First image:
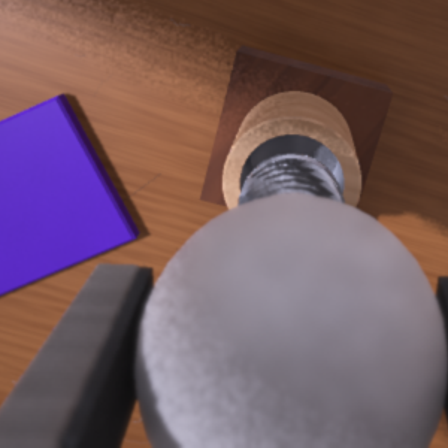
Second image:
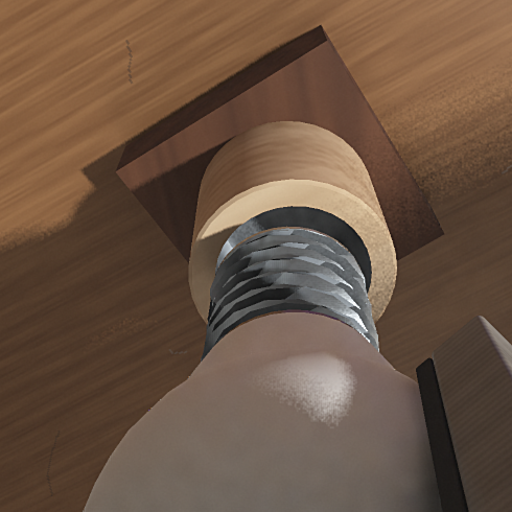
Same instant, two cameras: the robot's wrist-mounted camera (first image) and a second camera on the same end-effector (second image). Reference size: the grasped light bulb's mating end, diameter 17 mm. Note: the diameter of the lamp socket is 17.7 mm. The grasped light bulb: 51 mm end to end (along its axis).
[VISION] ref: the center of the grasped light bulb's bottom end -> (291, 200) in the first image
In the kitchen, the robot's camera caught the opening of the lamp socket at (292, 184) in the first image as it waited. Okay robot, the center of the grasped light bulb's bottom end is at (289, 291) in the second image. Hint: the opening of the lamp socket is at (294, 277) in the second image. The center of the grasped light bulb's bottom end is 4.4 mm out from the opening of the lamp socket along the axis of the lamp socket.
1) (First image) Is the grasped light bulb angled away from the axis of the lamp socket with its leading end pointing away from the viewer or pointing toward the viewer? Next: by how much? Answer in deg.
0.2° toward
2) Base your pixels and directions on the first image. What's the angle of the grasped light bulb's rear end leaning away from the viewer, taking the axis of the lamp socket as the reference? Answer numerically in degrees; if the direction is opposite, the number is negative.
0.2
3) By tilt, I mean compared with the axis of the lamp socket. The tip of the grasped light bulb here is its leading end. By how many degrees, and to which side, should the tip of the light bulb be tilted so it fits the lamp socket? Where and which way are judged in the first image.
1.9° to the right
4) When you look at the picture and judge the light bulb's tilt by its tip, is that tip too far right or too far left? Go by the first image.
The tip is too far left.
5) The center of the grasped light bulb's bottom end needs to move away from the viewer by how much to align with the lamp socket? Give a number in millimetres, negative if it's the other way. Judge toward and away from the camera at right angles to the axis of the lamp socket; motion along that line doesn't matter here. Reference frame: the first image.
-1.0
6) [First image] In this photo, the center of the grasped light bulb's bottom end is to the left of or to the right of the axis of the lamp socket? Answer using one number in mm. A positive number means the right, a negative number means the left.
0.1
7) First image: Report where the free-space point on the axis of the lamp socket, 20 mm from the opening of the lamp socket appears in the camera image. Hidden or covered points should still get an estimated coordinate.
(287, 240)
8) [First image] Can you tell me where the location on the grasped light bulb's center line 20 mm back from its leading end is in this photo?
(292, 264)
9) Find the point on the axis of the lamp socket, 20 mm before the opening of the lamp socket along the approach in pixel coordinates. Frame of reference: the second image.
(305, 385)
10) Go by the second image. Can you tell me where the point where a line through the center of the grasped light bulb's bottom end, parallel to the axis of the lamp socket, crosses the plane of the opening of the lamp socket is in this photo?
(287, 271)
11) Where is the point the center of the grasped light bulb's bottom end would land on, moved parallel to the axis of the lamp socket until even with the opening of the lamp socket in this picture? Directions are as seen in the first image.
(292, 190)
